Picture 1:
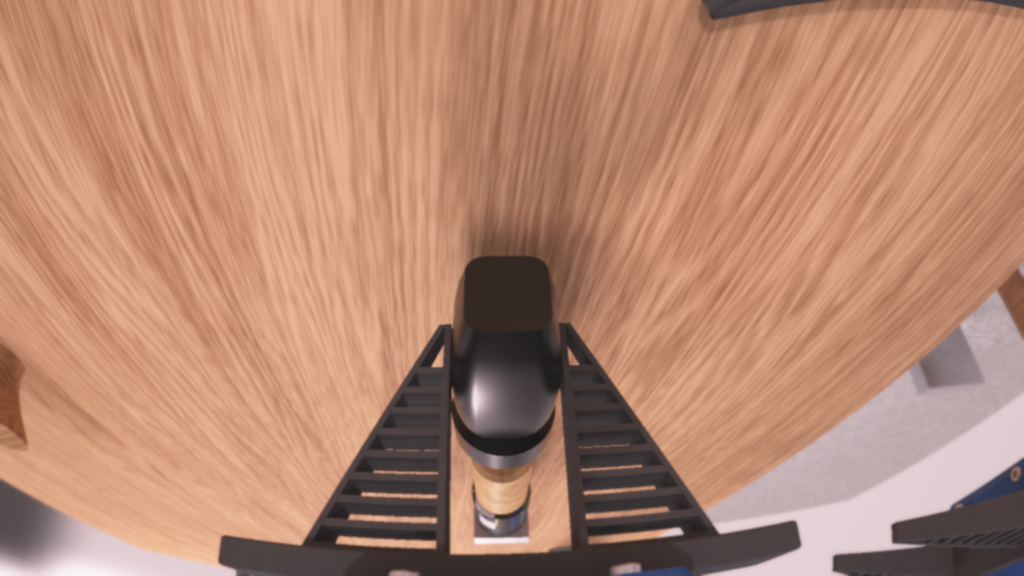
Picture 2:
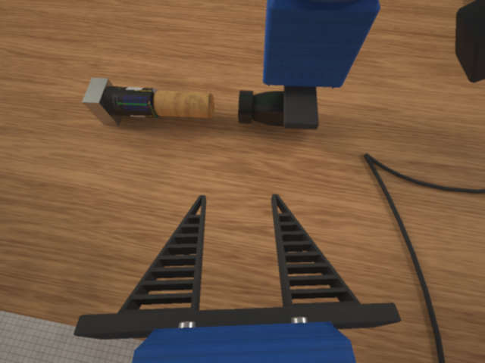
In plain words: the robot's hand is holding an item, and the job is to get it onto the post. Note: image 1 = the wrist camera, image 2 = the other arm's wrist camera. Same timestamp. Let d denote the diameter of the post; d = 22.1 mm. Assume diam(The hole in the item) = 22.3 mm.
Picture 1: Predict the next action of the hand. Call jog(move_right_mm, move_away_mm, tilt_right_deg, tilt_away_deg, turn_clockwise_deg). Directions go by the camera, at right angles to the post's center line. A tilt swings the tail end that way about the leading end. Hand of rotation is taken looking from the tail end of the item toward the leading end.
jog(-0.1, 0.0, 0, 0, 0)
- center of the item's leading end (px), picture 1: [503, 423]
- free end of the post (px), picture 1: [502, 451]
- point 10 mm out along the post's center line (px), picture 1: [502, 441]
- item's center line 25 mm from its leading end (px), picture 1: [504, 386]
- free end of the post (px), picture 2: [212, 105]
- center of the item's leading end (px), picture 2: [239, 107]
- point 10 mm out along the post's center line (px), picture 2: [223, 106]
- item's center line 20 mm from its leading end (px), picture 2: [261, 108]
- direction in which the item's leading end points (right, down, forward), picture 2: [-1.00, -0.06, 0.04]
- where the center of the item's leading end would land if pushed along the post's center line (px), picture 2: [212, 105]
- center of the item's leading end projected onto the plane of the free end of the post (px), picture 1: [502, 451]
